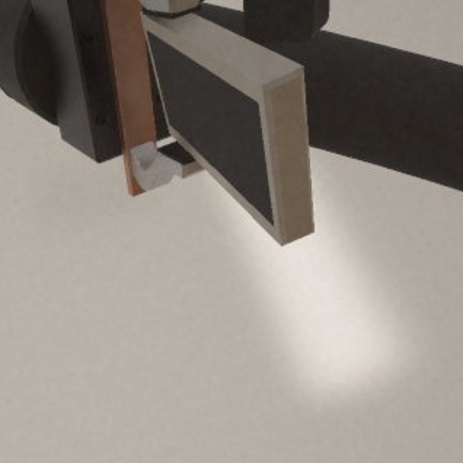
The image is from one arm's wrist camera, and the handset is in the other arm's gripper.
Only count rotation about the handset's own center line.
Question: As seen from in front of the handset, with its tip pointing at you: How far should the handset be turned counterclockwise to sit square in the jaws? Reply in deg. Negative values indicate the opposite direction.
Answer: -9
